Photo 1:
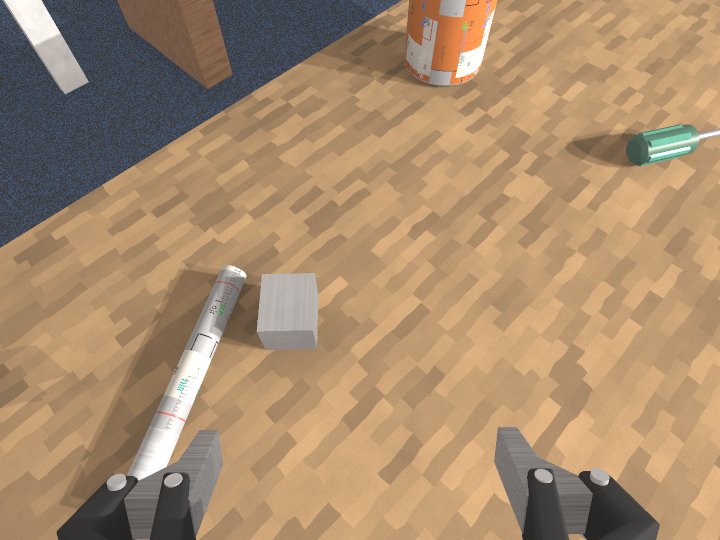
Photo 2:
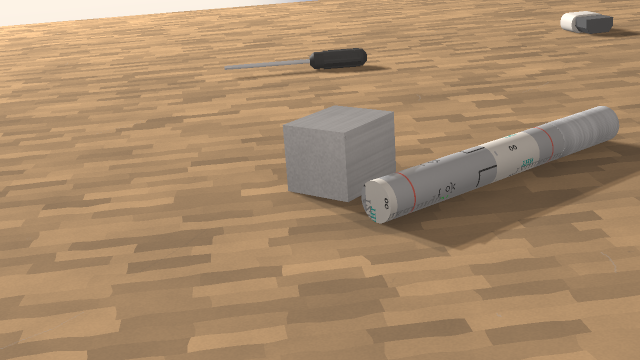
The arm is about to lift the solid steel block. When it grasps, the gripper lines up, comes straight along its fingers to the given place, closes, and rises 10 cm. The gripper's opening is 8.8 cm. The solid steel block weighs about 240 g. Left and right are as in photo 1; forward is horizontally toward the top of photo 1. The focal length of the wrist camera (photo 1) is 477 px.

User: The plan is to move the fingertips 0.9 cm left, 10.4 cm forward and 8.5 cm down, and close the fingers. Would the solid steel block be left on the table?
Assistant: Yes

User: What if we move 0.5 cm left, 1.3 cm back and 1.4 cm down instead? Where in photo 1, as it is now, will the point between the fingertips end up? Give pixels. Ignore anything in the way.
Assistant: [342, 496]

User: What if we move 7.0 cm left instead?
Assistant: [138, 446]

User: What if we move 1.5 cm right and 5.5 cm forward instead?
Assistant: [398, 293]
